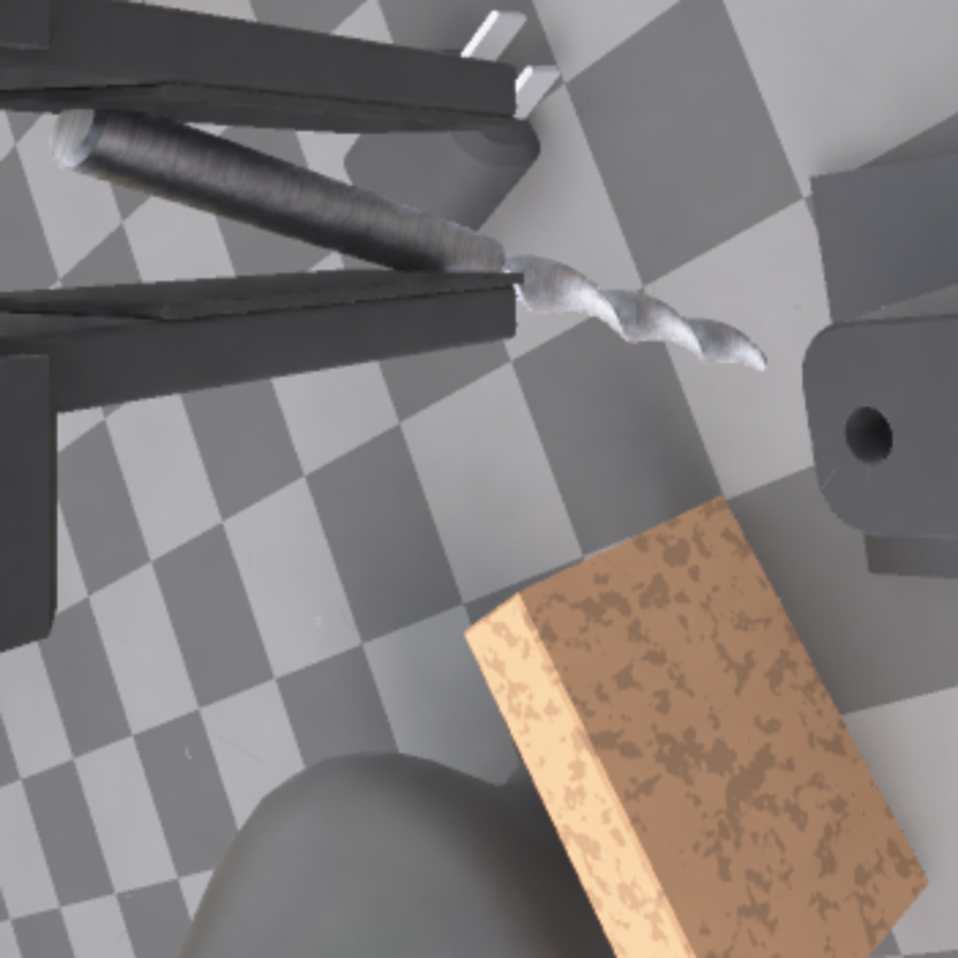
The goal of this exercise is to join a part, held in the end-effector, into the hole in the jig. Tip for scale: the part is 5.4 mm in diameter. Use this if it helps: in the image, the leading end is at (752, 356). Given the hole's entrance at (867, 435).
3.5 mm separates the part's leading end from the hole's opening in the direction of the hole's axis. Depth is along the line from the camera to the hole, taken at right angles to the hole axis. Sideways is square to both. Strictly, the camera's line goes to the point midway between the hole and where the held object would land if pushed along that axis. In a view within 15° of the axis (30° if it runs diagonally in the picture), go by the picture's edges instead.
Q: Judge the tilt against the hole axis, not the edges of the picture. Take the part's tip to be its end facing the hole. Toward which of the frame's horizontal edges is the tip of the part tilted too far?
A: Toward the bottom edge
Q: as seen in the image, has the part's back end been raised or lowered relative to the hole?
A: it's been raised.
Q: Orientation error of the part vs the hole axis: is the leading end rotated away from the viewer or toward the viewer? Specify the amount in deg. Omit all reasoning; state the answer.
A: away, 13°
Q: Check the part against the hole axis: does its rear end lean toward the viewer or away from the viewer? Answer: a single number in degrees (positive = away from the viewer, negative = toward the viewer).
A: -13
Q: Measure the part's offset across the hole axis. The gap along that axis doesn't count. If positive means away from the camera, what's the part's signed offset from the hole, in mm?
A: +10 mm
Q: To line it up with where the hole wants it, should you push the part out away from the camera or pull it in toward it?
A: Pull in
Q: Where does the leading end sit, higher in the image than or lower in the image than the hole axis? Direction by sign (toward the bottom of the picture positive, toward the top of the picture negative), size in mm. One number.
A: -14
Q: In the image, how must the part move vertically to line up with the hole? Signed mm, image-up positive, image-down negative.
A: -14 mm
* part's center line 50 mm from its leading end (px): (417, 243)
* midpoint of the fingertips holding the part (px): (434, 201)
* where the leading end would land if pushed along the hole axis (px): (770, 350)
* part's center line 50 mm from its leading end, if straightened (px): (367, 483)
